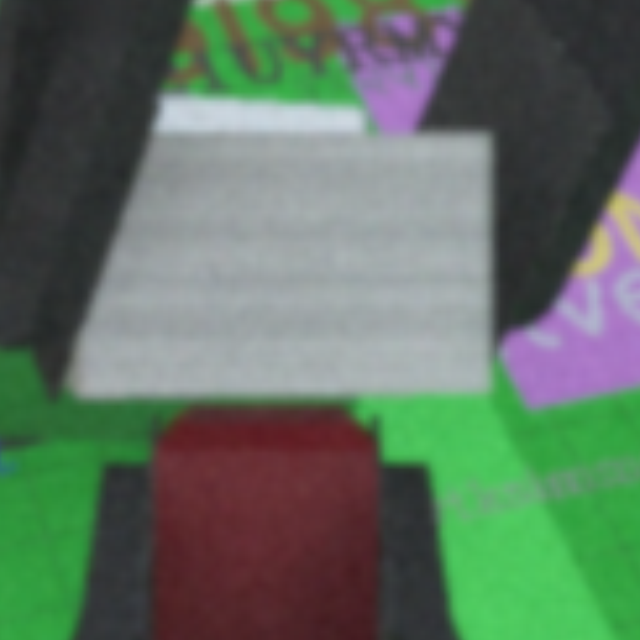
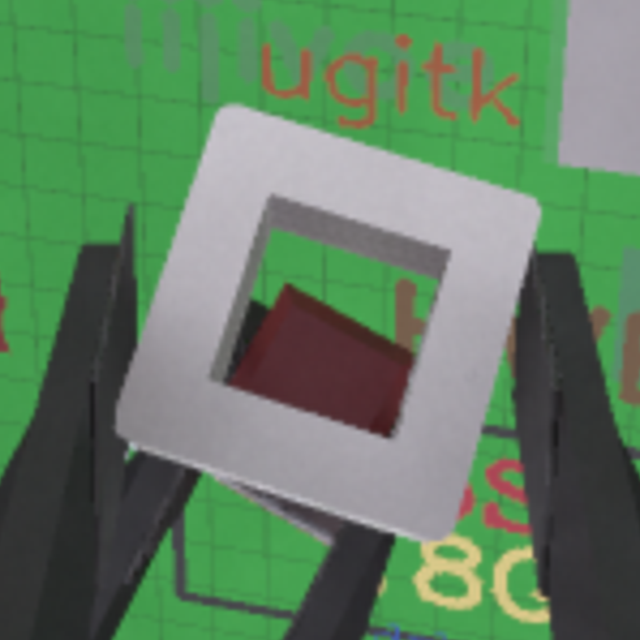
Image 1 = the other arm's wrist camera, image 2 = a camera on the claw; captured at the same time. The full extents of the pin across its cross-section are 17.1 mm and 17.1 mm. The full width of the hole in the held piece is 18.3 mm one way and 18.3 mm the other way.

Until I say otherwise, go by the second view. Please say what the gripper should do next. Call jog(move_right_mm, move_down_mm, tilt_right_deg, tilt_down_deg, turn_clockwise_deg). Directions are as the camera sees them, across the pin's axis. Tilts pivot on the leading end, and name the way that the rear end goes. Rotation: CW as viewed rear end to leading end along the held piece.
jog(-1.3, 5.1, 0, 0, 11)
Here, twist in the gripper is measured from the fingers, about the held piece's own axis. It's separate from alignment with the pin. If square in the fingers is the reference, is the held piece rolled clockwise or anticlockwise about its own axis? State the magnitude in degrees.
16° clockwise
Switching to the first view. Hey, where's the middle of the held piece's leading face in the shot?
x=249, y=378
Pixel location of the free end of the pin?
x=265, y=412
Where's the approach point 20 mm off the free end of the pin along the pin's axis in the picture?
x=265, y=166
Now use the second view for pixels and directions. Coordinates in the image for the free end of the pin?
x=316, y=391
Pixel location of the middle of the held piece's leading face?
x=329, y=338
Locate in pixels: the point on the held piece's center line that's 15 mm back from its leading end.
x=330, y=321
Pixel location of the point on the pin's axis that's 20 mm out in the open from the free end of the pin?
x=316, y=372
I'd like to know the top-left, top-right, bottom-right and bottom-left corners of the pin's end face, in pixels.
x=292, y=304, x=401, y=365, x=341, y=480, x=231, y=417
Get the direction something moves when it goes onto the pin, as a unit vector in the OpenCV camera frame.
[-0.01, 0.35, 0.94]
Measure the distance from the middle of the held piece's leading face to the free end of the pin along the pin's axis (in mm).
2
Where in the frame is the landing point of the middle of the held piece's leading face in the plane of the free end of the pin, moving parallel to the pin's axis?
x=329, y=340
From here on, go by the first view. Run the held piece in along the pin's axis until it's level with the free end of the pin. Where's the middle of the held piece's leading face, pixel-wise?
x=249, y=406
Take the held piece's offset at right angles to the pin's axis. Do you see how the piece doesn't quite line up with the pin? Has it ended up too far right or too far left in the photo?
It's ended up too far left.
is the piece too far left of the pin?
yes
